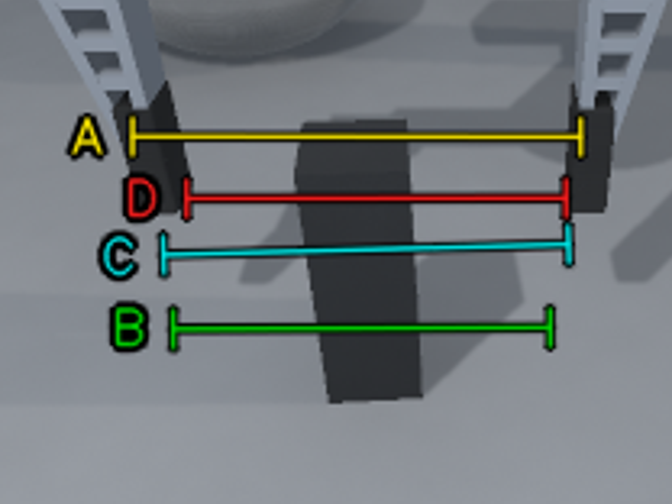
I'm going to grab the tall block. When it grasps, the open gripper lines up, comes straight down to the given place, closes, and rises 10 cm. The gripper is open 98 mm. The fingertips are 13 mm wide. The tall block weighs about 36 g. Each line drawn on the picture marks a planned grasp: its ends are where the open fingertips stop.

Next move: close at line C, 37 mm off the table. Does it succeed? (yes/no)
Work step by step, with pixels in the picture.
Open fingertips: (163, 254) and (568, 244)
Way in: clear.
The fingers overlap it by 29 mm from their tips.
Width at the pads: 24 mm
Once gripped, the pads press on it head-on.
Weight: about 36 g
Center of mass: (366, 268), 1 mm horizontally from the middle of where it's gripped
The pads can hold that.
Answer: yes
